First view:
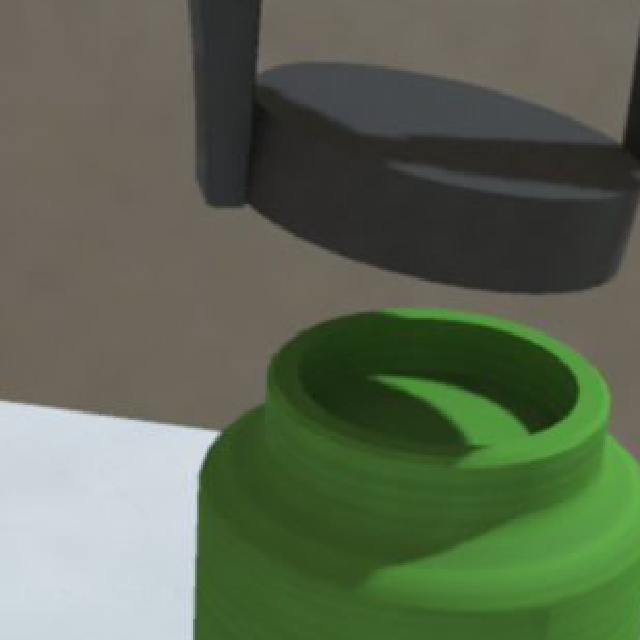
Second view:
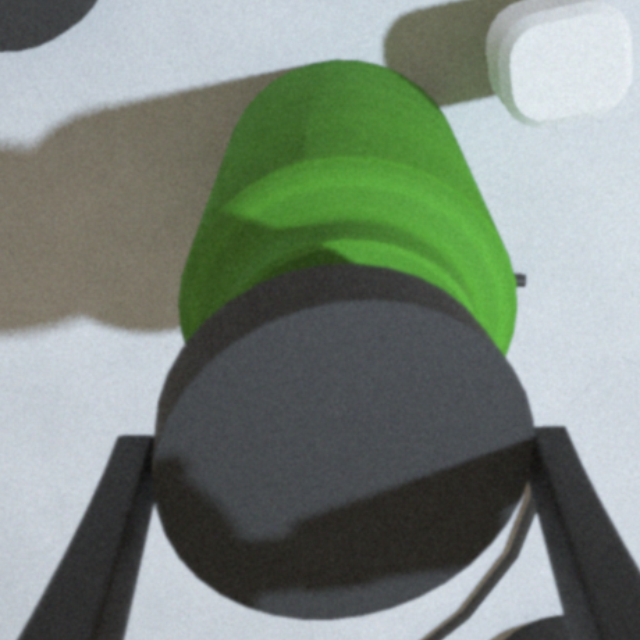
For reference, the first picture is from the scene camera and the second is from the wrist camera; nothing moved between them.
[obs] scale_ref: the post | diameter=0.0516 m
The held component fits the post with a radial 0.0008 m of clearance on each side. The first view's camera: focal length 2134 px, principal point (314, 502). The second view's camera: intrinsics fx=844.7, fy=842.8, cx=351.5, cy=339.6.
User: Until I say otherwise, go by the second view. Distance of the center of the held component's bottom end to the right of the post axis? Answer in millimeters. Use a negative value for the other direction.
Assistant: -2.8
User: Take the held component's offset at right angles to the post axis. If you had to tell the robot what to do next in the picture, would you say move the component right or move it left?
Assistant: I'd say move it right.
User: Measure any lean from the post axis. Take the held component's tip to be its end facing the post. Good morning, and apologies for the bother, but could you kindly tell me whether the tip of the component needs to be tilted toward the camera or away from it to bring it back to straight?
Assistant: Toward
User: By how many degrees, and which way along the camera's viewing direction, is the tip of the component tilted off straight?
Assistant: 2.1° away from the camera
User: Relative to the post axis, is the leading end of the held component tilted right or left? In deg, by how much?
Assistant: 9.7° left
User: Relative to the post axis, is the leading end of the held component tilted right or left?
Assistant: left
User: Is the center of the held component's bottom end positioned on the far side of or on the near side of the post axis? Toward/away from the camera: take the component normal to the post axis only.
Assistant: near side
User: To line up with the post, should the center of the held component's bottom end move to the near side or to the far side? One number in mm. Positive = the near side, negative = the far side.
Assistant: -3.5
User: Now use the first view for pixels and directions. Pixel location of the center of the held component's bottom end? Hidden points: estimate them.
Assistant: (427, 217)
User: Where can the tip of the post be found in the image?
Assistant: (438, 377)
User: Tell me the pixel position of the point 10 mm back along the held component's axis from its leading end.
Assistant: (443, 151)
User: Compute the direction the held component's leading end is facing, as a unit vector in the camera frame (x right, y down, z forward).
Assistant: [-0.21, 0.88, 0.42]
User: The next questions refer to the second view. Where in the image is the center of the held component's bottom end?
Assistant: (335, 426)
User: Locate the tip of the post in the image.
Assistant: (350, 366)
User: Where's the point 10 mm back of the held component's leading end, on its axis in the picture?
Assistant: (346, 462)
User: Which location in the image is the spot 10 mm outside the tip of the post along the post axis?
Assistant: (351, 395)
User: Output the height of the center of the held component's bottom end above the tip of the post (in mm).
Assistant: 24.5
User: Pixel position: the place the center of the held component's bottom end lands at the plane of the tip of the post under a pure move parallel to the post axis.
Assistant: (335, 351)
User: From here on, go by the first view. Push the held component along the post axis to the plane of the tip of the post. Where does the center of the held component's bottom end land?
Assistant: (413, 368)
